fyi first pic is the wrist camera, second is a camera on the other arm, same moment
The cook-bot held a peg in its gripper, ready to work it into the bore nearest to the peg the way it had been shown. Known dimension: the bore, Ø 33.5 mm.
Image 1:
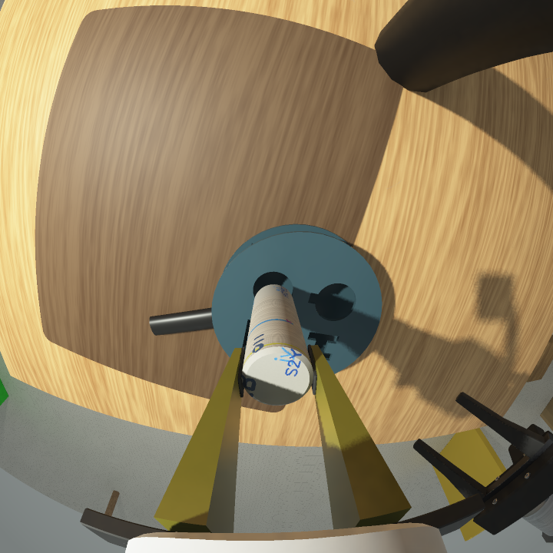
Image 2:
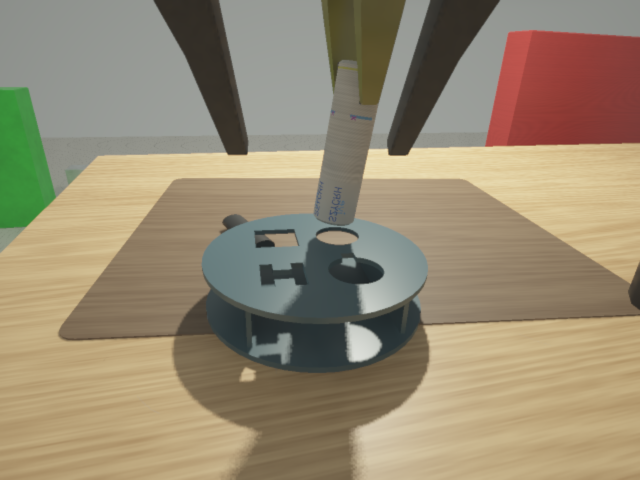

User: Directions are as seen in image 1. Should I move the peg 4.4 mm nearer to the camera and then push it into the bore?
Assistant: Not yet. Tilt the peg's rear end 8 deg further from the camera, pivoting on its tip. Then make that move, and slide it straight in.

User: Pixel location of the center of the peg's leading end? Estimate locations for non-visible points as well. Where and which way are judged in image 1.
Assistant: (273, 302)

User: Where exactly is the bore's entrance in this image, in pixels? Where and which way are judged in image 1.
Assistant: (273, 290)

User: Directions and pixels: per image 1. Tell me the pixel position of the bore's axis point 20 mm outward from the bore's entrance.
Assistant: (273, 301)

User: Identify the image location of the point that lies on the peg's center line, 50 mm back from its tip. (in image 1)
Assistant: (274, 327)

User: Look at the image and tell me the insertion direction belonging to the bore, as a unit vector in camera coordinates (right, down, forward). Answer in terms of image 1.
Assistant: [-0.02, -0.35, 0.94]

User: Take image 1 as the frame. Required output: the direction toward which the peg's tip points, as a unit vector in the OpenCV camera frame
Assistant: [-0.03, -0.21, 0.98]

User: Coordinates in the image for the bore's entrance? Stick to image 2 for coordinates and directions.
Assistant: (337, 235)

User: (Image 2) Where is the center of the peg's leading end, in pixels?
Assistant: (333, 219)

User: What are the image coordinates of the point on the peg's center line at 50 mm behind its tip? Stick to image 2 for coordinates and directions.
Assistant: (345, 153)

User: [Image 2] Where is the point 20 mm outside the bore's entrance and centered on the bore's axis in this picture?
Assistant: (338, 210)

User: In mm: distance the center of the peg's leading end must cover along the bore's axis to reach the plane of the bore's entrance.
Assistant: 13.8 mm

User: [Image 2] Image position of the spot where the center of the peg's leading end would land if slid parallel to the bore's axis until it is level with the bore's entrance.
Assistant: (332, 236)

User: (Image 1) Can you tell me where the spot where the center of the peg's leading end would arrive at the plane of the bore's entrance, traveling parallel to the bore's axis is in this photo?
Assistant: (273, 295)

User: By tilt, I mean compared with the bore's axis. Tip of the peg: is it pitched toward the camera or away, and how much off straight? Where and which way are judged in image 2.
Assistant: Toward, 3°

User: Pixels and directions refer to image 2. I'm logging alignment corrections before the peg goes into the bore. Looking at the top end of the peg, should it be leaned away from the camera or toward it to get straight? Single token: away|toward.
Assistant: toward
